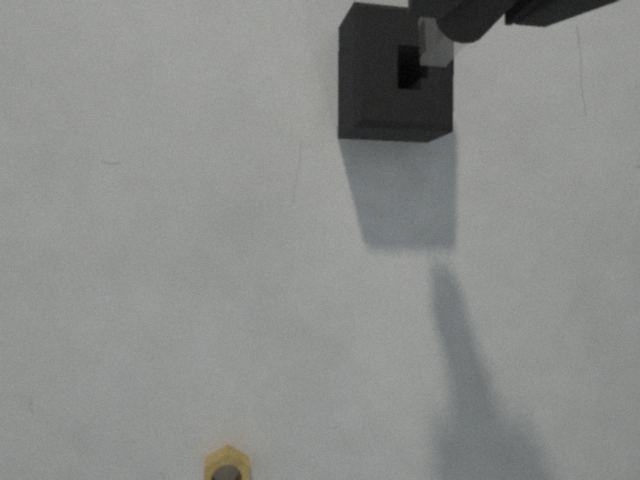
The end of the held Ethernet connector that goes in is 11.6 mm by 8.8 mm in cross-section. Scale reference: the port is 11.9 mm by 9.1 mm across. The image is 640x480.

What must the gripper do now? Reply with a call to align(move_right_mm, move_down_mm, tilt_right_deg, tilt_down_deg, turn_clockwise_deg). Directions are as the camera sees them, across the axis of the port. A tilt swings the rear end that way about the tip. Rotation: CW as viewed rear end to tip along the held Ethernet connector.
align(0.0, 1.2, 2, 8, 0)
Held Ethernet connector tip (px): (431, 44)
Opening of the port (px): (409, 67)
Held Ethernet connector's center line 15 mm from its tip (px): (459, 7)
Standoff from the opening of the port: 13.6 mm
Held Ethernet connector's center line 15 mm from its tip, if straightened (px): (462, 17)
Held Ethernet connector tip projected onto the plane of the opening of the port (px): (409, 63)
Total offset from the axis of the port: 1.2 mm
